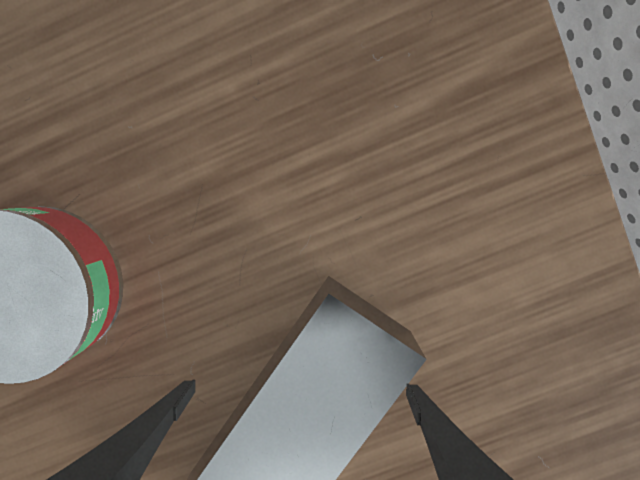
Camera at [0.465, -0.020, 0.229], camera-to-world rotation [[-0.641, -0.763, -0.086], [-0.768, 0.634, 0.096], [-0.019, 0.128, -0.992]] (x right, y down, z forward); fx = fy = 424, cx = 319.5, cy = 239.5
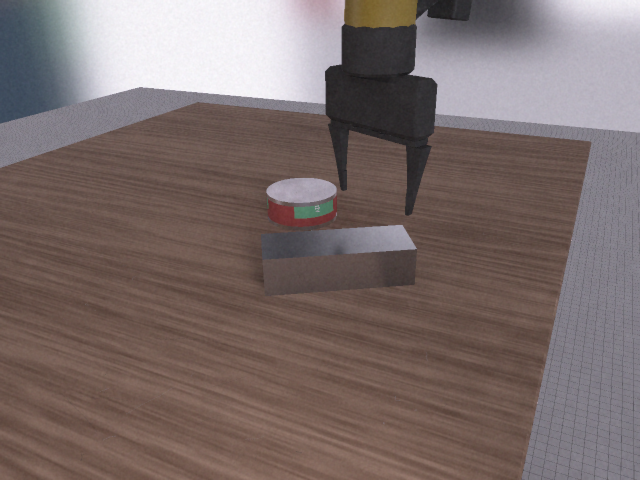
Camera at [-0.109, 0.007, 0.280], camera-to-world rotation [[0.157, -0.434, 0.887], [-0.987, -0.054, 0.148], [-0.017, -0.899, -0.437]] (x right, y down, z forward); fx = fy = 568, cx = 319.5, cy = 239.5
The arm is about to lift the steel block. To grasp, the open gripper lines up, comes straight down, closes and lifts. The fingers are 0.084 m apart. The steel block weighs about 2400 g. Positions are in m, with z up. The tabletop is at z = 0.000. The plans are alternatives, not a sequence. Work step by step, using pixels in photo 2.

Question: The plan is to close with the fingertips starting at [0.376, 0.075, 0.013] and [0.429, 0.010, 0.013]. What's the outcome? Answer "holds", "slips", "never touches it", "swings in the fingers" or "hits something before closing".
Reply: Open fingertips: [334, 267] and [402, 246]
Their height above the table: 0.013 m
Way in: a finger hits the steel block at [334, 244].
Answer: hits something before closing

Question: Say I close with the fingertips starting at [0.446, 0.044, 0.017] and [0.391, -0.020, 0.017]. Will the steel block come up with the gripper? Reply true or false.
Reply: Open fingertips: [371, 234] and [432, 261]
Their height above the table: 0.017 m
Way in: clear.
The fingers overlap it by 0.022 m from their tips.
They meet a corner or a slope.
That's too steep for friction to hold.
Answer: false
